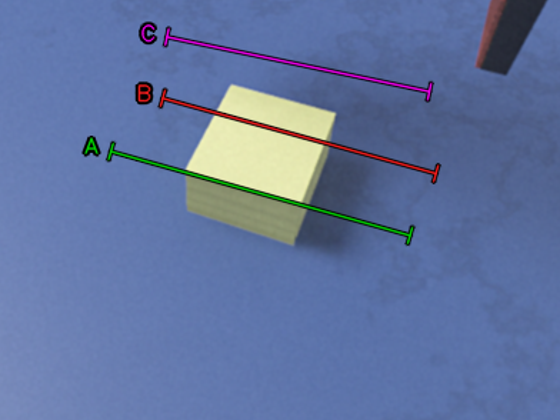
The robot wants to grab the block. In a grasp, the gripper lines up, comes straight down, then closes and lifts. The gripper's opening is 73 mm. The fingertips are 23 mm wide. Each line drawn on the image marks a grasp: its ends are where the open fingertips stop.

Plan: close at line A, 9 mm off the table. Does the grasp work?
Yes
